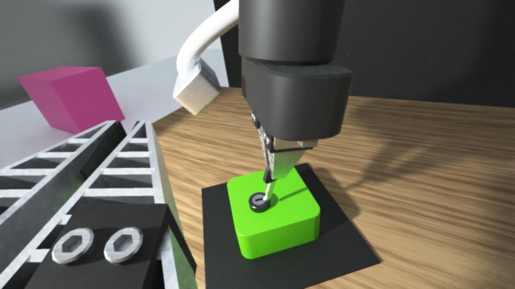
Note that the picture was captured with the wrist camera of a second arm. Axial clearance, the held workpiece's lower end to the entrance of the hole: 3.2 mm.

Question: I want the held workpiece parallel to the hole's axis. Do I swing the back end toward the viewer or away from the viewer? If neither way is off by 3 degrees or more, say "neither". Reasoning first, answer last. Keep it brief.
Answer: Bottom at (266, 199)
20 mm back along its center line: (270, 186)
If it were straight, that would be at (264, 185)
The difference has a component of 1.2 px toward the viewer
At about 0.71 px/mm, that's 1.2 / 0.71 = 1.7 mm
Its back end leans asin(1.7 / 20) = 5° that way, so its bottom points away from the viewer
Final answer: Away

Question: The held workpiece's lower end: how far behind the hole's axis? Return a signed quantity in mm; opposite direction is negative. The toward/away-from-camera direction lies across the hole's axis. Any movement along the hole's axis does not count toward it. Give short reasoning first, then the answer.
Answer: Bottom at (266, 199), hole at (259, 199)
Gap along the axis ≈ 3.2 mm
Pushed straight in, it lands at (266, 201)
Its miss has a component of 3.3 px toward the viewer
Scale that way ≈ 0.71 px/mm
Offset = 3.3 / 0.71 = 4.6 mm
Final answer: -4.6

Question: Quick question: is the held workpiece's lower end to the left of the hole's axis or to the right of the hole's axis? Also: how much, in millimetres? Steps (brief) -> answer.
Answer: Bottom at (266, 199), hole at (259, 199)
Gap along the axis ≈ 3.2 mm
Pushed straight in, it lands at (266, 201)
Its miss has a component of 7.2 px to the right
Scale that way ≈ 0.94 px/mm
Offset = 7.2 / 0.94 = 7.7 mm
Final answer: 7.7 mm right

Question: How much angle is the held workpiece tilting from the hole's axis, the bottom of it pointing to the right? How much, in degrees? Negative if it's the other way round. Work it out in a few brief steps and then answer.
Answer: Bottom at (266, 199)
20 mm back along its center line: (270, 186)
If it were straight, that would be at (264, 185)
The difference has a component of 5.5 px to the right
At about 1.0 px/mm, that's 5.5 / 1.0 = 5.5 mm
Its back end leans asin(5.5 / 20) = 16° that way, so its bottom points to the left
Final answer: -16
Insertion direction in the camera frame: [0.11, 0.84, 0.53]
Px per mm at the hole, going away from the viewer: 0.7
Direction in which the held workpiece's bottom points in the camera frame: [-0.17, 0.80, 0.58]
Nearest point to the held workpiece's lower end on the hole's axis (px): (258, 197)
